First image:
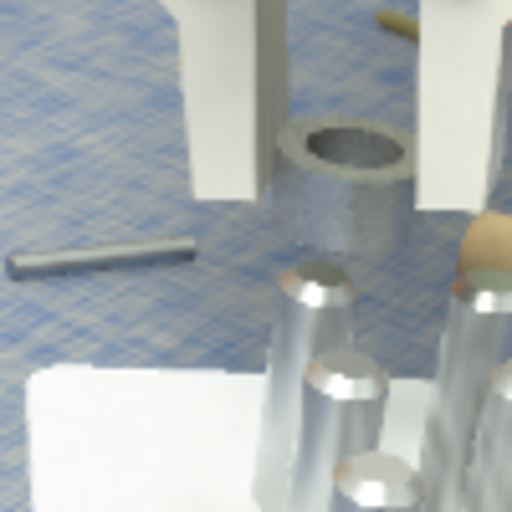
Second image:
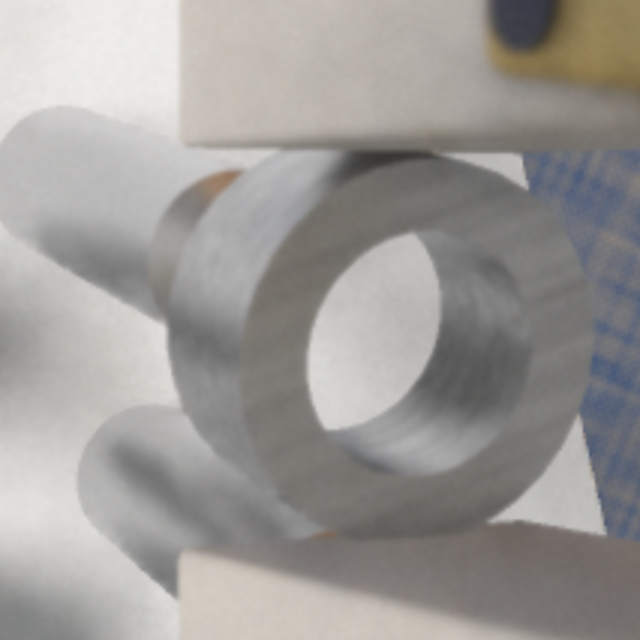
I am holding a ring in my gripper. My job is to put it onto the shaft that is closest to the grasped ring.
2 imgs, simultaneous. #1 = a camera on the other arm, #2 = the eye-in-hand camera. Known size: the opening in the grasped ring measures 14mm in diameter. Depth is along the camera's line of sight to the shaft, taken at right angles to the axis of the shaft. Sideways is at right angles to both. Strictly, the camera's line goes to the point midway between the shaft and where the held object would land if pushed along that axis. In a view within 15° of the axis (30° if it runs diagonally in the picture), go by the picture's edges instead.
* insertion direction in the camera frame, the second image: [-0.41, -0.15, 0.90]
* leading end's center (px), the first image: [343, 220]
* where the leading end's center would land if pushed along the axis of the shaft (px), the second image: [287, 293]
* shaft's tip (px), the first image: [321, 273]
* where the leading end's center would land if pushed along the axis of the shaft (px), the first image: [336, 267]
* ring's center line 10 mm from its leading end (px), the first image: [353, 157]
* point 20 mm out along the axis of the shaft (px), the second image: [380, 328]
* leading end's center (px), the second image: [337, 316]
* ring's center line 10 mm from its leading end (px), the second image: [410, 349]
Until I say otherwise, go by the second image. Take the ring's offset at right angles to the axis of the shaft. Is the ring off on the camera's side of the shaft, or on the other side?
the other side
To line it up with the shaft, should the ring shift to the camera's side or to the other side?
the camera's side
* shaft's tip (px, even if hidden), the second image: [247, 266]
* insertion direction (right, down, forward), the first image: [-0.06, 0.87, 0.49]
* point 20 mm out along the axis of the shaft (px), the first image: [339, 149]
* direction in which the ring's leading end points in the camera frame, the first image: [-0.06, 0.87, 0.48]
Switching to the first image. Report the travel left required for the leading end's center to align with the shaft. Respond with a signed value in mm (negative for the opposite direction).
2.1
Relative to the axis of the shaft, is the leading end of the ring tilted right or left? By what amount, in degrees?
0 deg
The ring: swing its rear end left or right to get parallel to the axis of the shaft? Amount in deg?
0 deg
